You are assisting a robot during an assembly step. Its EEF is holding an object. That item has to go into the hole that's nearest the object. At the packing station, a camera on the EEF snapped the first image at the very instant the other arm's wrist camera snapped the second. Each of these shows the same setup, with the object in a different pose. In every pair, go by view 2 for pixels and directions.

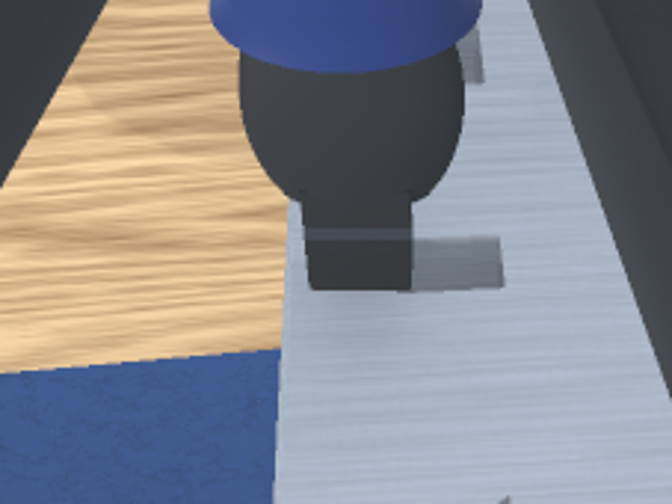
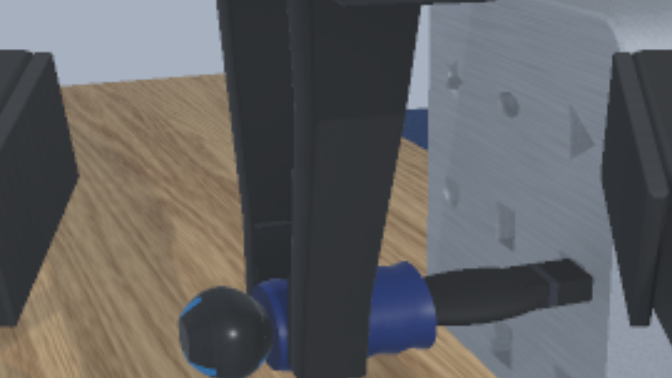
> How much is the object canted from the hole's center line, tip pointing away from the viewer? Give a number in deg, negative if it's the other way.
0.0

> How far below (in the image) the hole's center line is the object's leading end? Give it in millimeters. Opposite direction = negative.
+2

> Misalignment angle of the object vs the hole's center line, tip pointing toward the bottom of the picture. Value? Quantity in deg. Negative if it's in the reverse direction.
0.0

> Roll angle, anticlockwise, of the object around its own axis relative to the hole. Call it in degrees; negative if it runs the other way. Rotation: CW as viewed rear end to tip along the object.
-3.3

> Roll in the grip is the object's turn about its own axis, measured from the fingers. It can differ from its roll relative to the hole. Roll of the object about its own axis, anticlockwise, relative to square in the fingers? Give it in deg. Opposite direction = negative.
0.0

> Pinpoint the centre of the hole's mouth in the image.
(570, 270)

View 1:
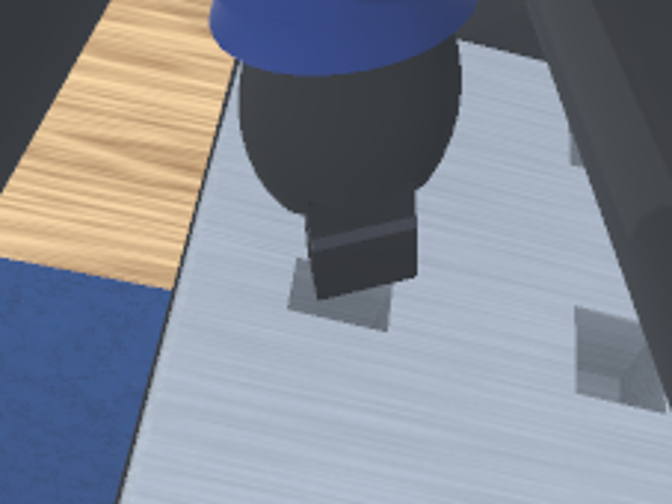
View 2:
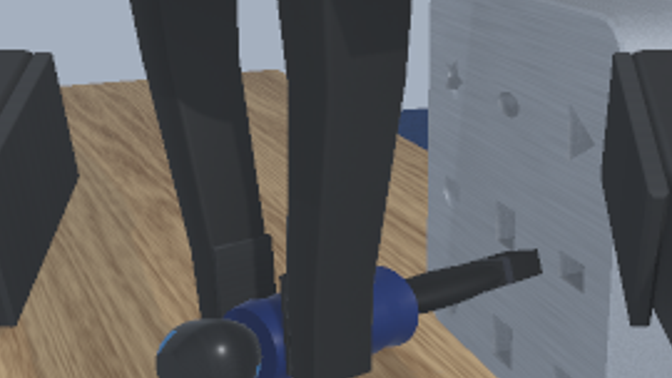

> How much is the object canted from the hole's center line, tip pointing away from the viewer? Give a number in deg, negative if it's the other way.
+14.7

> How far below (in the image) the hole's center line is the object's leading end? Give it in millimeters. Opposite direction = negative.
-3

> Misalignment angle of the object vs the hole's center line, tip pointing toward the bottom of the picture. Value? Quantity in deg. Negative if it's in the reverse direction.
-7.0

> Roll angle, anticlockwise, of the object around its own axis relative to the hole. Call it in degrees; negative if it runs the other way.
+19.0

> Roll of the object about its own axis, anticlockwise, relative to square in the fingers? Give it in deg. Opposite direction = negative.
+15.0

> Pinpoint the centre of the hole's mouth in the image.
(570, 270)

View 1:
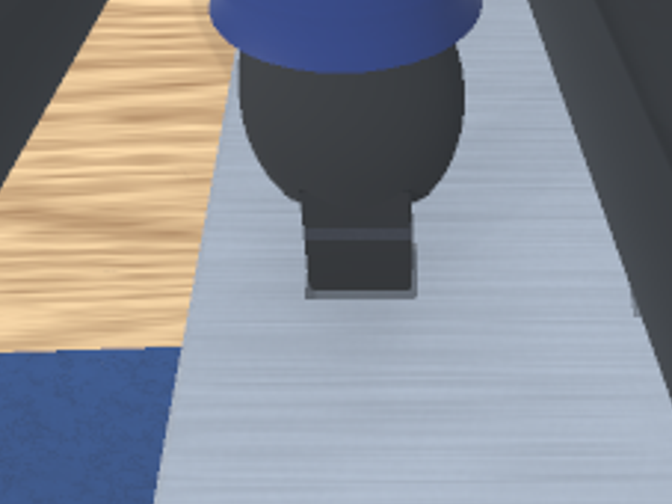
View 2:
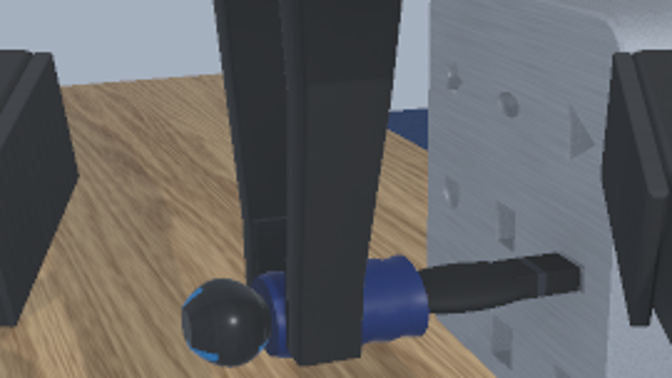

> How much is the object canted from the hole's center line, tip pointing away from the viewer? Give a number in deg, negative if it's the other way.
0.0

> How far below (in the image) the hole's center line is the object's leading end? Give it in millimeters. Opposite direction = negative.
0

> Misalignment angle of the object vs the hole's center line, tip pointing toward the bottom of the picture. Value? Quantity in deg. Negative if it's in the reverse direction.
0.0

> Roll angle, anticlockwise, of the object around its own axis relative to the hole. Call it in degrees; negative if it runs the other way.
0.0

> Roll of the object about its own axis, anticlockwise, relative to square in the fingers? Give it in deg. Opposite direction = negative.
0.0

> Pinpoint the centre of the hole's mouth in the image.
(570, 270)

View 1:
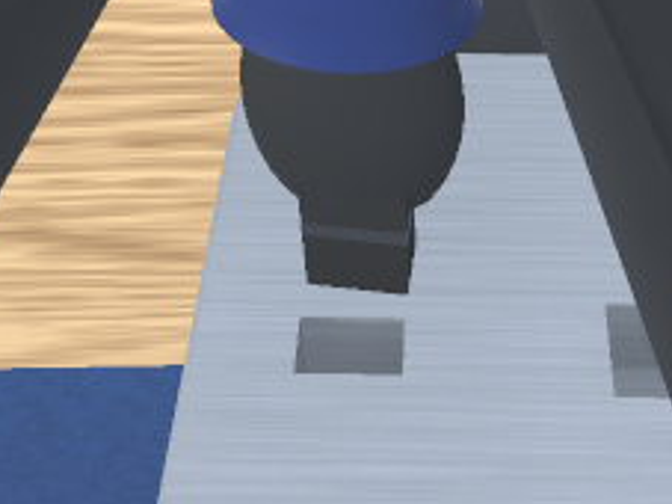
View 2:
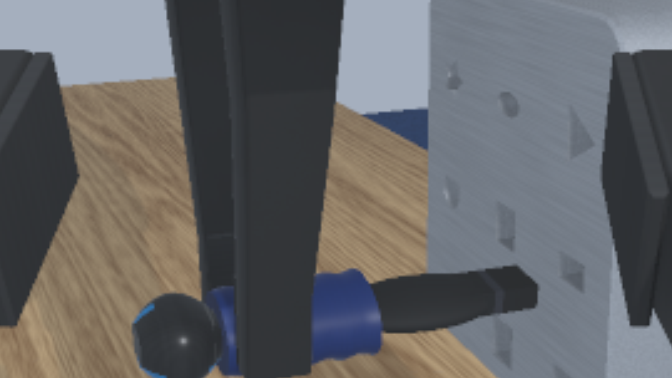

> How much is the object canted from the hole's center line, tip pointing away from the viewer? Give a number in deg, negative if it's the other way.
0.0

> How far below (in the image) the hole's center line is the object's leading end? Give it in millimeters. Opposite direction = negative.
+2

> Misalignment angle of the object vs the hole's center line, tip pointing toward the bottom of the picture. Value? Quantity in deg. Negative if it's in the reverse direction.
0.0

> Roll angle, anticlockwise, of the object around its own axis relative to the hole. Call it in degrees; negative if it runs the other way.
-6.2

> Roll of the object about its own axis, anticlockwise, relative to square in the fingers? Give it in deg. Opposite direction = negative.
-7.0

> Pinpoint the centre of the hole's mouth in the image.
(570, 270)

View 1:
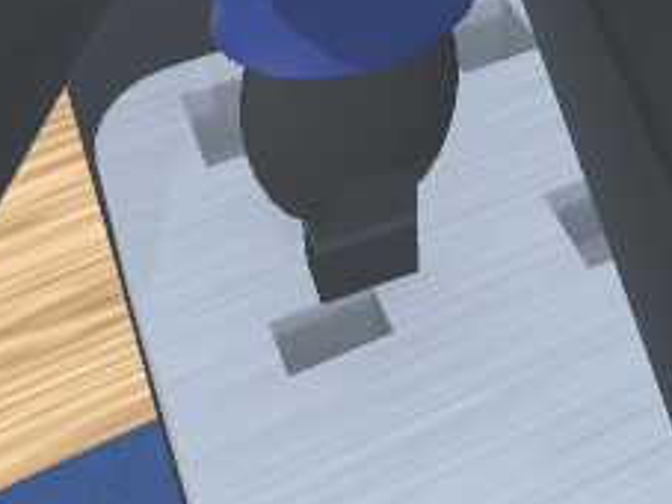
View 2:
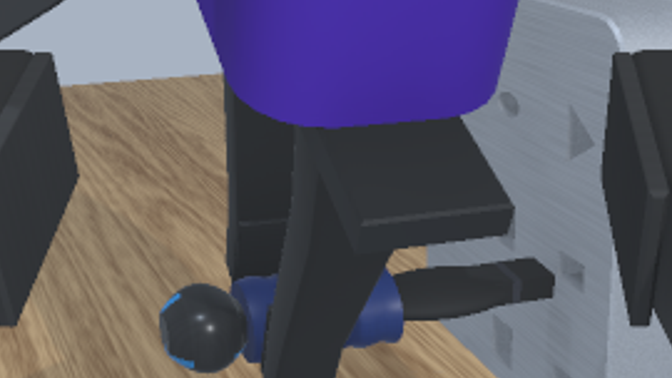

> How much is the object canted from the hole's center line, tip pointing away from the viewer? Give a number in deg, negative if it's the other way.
0.0

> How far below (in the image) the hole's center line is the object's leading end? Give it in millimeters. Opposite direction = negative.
0

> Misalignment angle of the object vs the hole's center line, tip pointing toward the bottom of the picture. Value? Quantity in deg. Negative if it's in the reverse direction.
0.0

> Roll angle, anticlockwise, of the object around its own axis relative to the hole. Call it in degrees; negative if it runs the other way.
-3.8

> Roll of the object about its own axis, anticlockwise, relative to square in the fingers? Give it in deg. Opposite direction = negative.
+20.9

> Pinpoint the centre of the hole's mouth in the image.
(570, 270)
